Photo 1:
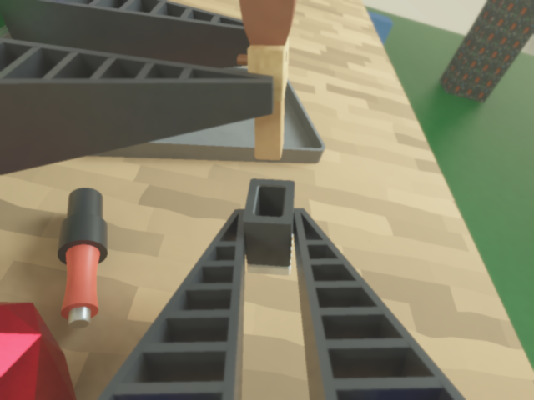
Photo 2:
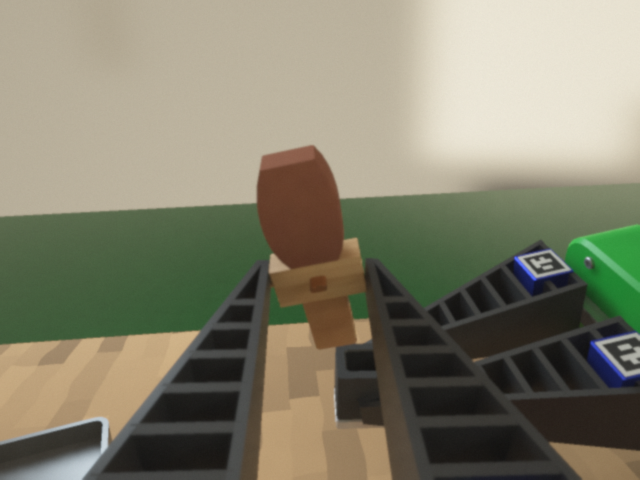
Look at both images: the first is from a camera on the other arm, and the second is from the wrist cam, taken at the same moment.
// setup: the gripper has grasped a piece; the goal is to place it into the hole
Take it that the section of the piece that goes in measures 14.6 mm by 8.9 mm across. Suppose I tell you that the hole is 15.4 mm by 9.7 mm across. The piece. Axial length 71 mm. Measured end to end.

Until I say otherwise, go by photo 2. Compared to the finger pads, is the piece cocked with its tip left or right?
Right
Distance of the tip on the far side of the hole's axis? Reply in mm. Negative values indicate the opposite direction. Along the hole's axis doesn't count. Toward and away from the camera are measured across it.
-3
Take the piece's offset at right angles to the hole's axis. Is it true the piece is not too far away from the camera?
Yes
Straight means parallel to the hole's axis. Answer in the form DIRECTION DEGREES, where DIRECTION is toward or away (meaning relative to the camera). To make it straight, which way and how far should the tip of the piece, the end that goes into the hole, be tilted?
toward 2
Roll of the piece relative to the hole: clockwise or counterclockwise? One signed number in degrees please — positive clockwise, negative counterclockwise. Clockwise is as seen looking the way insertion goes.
0
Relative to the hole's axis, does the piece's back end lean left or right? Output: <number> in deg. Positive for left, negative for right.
12
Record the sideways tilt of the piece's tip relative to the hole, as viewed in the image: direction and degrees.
Right, 12°
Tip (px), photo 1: [269, 151]
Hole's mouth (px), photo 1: [270, 199]
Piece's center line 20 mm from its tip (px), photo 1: [269, 95]
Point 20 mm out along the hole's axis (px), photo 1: [269, 155]
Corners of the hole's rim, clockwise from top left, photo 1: [258, 184], [284, 186], [282, 216], [254, 214]
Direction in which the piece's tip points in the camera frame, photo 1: [0.00, 0.85, 0.52]
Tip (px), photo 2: [336, 337]
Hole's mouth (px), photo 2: [366, 359]
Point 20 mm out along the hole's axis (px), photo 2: [370, 320]
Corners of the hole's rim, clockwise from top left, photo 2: [345, 350], [385, 349], [389, 369], [347, 370]
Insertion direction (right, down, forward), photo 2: [0.00, 0.84, 0.55]
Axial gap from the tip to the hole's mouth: 13 mm
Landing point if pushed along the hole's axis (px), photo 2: [335, 362]
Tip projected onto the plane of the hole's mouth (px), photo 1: [270, 178]
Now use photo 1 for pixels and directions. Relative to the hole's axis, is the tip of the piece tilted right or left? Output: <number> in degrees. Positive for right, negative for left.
-1
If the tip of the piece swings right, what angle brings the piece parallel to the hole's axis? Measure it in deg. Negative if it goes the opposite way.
1
